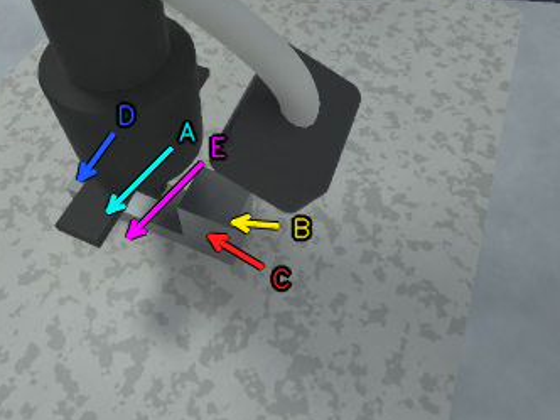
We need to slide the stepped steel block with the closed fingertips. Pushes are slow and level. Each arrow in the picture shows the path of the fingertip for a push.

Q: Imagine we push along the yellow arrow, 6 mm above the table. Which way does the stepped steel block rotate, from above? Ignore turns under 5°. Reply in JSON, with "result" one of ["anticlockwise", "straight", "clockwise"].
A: {"result": "straight"}
